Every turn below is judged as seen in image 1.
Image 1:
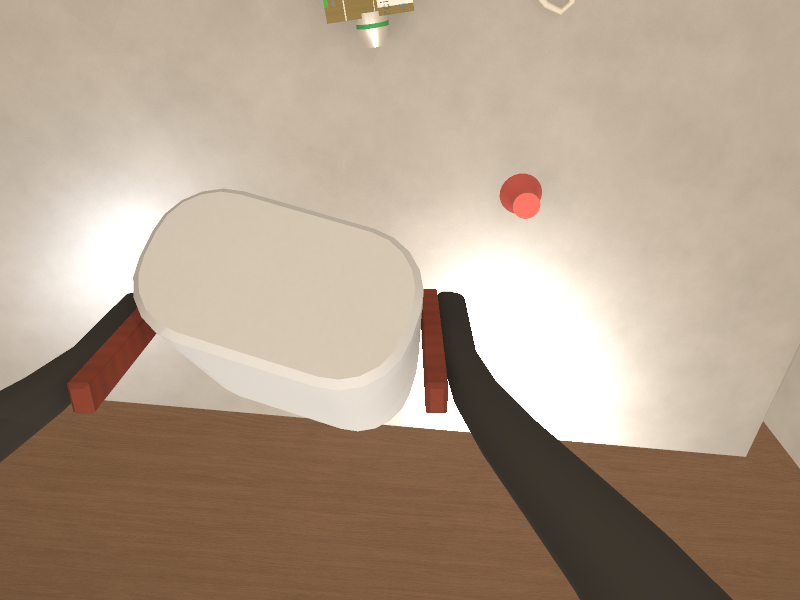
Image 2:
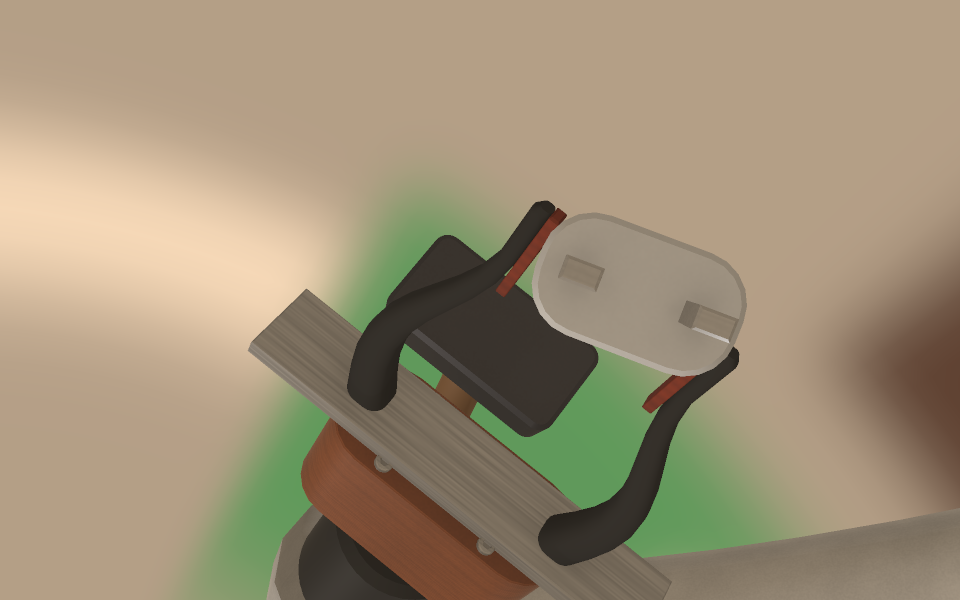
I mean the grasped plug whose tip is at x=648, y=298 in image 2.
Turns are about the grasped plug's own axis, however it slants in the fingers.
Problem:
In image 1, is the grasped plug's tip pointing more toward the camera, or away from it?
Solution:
away
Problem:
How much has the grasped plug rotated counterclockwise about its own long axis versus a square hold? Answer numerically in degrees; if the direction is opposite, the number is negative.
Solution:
-18
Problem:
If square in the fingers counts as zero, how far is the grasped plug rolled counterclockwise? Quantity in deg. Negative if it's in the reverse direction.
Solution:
-18
